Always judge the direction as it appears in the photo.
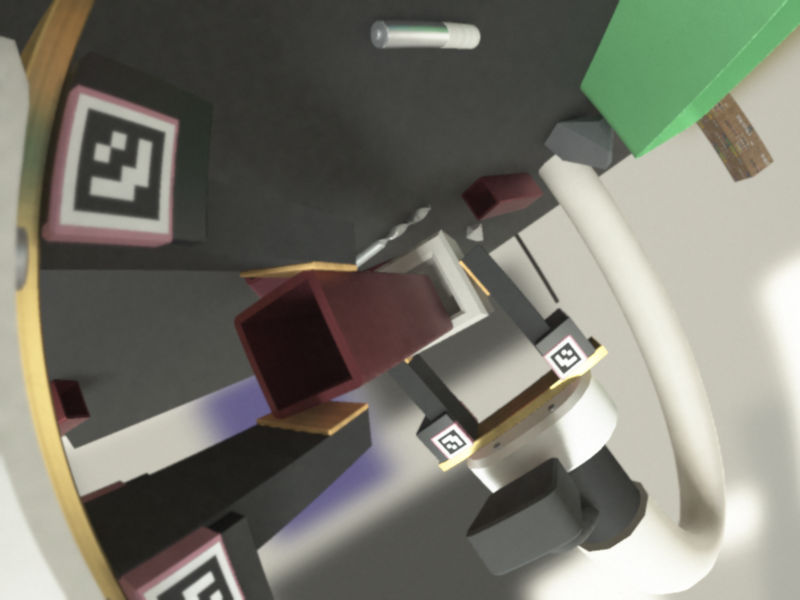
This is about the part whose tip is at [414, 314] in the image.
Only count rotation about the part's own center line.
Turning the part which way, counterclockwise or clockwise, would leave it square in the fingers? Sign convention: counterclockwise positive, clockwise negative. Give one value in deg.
-23
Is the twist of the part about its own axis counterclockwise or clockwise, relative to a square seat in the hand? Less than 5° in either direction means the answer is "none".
counterclockwise
